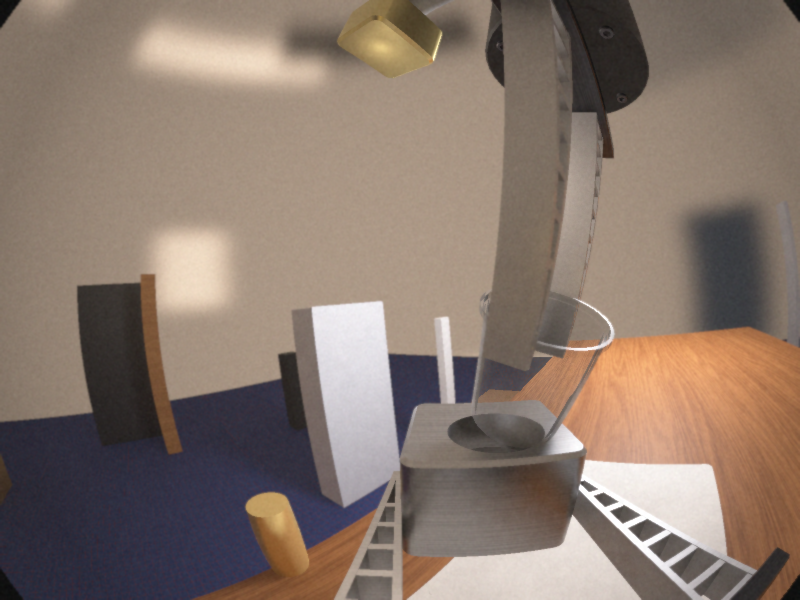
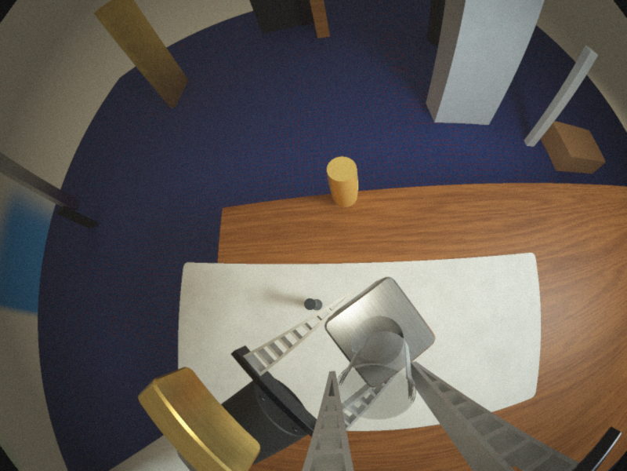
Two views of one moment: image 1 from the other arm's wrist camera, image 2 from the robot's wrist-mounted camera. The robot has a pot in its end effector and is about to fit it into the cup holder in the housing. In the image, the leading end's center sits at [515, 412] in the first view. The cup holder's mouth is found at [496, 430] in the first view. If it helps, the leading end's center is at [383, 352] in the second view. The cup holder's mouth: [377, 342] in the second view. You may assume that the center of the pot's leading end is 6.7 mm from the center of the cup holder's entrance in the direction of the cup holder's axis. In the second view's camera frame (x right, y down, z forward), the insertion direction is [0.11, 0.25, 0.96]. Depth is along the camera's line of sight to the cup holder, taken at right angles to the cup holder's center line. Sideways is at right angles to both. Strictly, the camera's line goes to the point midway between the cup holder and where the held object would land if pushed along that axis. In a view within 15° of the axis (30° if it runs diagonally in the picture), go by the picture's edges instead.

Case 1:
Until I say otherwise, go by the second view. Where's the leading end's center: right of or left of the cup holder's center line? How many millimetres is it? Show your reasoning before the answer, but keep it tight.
Leading end at [383, 352], cup holder at [377, 342]
Gap along the axis ≈ 6.7 mm
Pushed straight in, it lands at [381, 350]
Its miss has a component of 4.0 px right
Scale that way ≈ 1.56 px/mm
Offset = 4.0 / 1.56 = 2.6 mm
Final answer: 2.6 mm right

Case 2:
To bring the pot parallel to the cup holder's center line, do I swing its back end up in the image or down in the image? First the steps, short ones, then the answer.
Leading end at [383, 352]
30 mm back along its center line: [376, 384]
If it were straight, that would be at [393, 366]
The difference has a component of 18.5 px down in the image
At about 1.82 px/mm, that's 18.5 / 1.82 = 10.2 mm
Its back end leans asin(10.2 / 30) = 20° that way, so its leading end points up in the image
Final answer: up

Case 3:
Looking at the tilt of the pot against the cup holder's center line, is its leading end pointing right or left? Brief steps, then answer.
Leading end at [383, 352]
30 mm back along its center line: [376, 384]
If it were straight, that would be at [393, 366]
The difference has a component of 15.2 px left
At about 2.0 px/mm, that's 15.2 / 2.0 = 7.6 mm
Its back end leans asin(7.6 / 30) = 15° that way, so its leading end points right
Final answer: right

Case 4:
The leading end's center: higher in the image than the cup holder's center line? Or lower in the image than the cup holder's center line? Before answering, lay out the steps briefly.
Leading end at [383, 352], cup holder at [377, 342]
Gap along the axis ≈ 6.7 mm
Pushed straight in, it lands at [381, 350]
Its miss has a component of 8.6 px down in the image
Scale that way ≈ 1.5 px/mm
Offset = 8.6 / 1.5 = 5.7 mm
Final answer: lower
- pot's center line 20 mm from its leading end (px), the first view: [533, 364]
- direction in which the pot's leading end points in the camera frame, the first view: [-0.06, 0.92, 0.40]
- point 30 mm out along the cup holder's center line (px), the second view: [386, 352]
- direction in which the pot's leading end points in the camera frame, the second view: [0.35, -0.10, 0.93]
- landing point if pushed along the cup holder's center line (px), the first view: [514, 430]

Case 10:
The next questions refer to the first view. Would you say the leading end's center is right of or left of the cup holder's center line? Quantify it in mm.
6.3 mm right

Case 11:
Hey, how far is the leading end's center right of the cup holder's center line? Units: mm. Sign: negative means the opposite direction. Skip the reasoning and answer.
6.3
